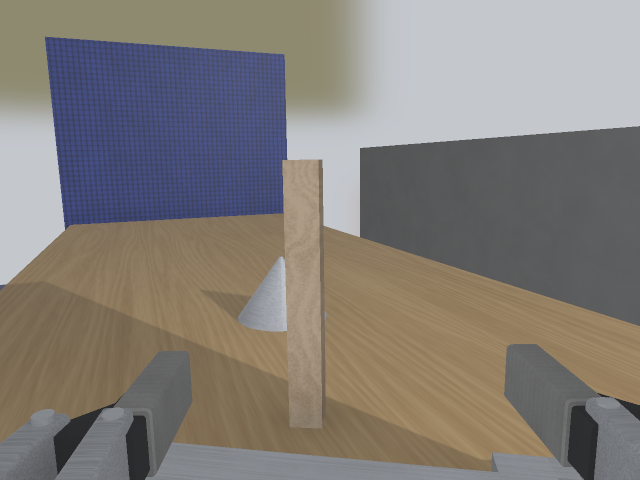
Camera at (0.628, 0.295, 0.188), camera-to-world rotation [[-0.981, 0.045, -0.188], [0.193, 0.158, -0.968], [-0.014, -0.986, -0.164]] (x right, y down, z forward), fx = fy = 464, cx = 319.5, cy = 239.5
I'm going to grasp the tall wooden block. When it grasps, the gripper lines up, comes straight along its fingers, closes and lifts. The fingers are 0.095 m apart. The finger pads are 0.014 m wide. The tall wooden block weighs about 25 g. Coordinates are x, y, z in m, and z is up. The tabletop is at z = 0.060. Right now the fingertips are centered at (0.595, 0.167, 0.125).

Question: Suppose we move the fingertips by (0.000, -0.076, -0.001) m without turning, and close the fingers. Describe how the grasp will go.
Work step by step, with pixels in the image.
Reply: Open fingertips: (205, 305) and (411, 301)
Their height above the table: 0.064 m
Way in: clear.
Between the pads: nothing. They close 0.002 m short of it.
Answer: The fingers miss it, and close on air.

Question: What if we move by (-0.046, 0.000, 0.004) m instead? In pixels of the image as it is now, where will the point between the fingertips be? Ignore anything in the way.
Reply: (488, 348)

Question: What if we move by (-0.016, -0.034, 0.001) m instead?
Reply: (366, 328)

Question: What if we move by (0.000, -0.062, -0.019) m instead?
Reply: (313, 352)

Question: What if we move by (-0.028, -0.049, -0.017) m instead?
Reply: (383, 355)

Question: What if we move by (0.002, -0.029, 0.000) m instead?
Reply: (324, 339)

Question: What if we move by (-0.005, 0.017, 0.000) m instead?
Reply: (383, 399)

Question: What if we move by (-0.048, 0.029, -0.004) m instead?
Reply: (553, 418)
